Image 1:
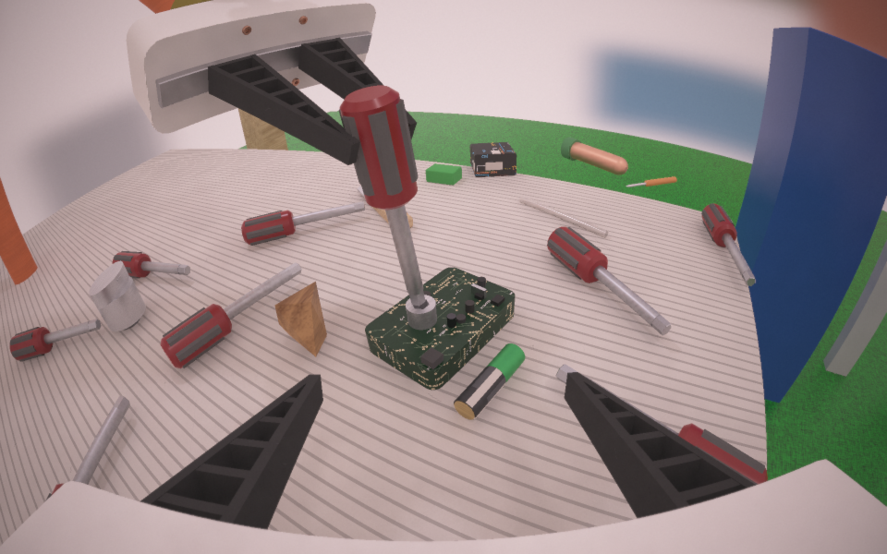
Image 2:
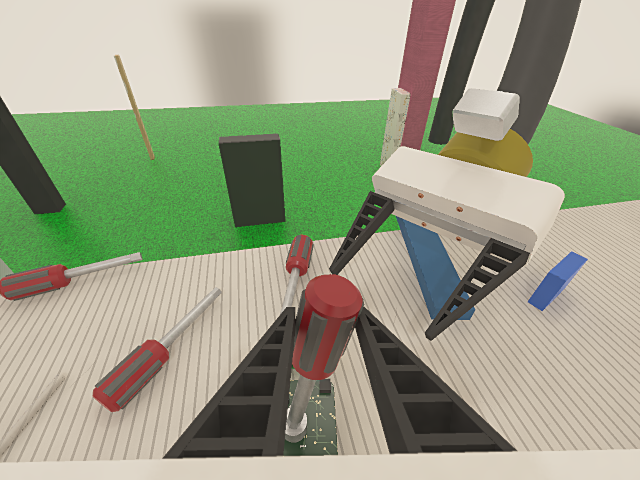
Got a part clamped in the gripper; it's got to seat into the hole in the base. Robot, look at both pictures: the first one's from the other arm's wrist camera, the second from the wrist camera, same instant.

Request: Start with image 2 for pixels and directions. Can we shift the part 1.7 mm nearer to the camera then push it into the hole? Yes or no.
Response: No. That move goes the wrong way. Tilt the part's rear end 10 deg to the left, pivoting on its lower end. Turn it 8 deg anticlockwise, as seen from its rear end. Move the part 1.7 mm further from the camera. Then push it straight in.

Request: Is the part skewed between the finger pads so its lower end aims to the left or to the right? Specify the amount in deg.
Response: Left, 10 deg

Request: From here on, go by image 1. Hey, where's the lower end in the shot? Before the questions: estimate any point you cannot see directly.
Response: (418, 300)

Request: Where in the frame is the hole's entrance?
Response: (420, 304)

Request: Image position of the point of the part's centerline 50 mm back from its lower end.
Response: (401, 234)

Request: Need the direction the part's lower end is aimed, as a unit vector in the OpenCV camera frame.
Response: [0.13, 0.68, 0.72]

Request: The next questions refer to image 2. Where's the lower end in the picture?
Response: (293, 422)

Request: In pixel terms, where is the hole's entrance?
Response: (293, 420)

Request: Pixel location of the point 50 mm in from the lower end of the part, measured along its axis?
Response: (306, 382)

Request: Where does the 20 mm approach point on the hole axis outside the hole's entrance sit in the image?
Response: (292, 408)

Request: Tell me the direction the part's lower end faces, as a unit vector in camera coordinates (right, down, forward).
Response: [-0.19, 0.80, 0.57]

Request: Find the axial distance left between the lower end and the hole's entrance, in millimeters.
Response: 1.6 mm

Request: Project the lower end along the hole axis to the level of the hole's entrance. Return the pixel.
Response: (293, 423)

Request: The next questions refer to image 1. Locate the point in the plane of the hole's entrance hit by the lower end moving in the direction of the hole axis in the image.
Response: (418, 302)
